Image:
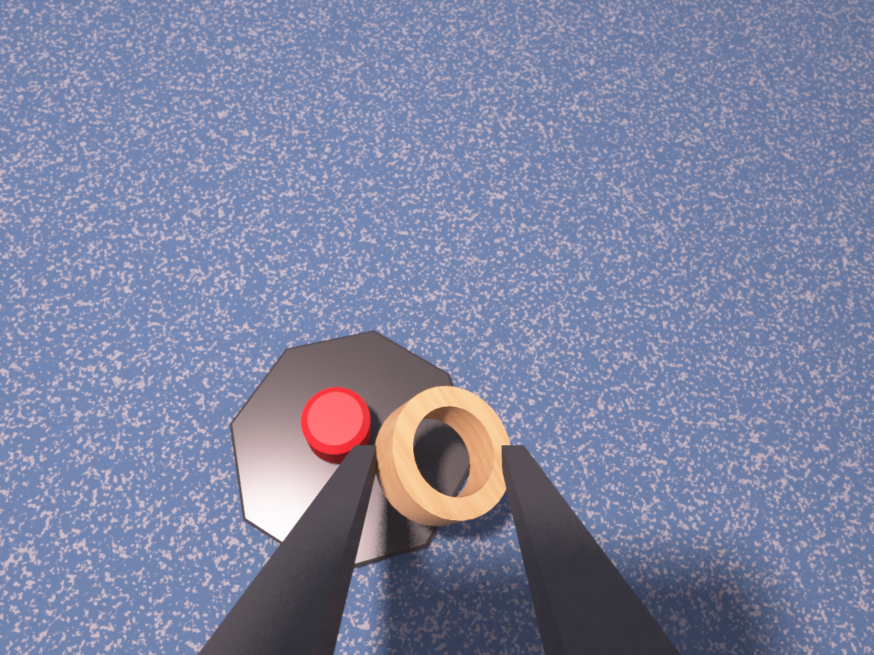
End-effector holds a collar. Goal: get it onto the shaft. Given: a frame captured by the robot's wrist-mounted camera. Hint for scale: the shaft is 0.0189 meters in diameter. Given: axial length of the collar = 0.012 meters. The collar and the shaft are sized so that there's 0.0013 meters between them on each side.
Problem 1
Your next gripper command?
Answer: Tilt the collar's top 21° left, pivoting on its lower end. Move the collar 25.7 mm left and 13.1 mm toward the top of the picture. Then slide it straight on.
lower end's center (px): [432, 460]
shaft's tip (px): [335, 418]
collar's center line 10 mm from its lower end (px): [450, 452]
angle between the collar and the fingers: 42°
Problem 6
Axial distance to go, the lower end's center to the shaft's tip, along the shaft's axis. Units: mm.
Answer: Hard to tell from nearly end-on: roughly 4 to 21 mm. A side view would settle it.
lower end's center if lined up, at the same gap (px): [332, 406]
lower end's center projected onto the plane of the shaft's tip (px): [428, 468]
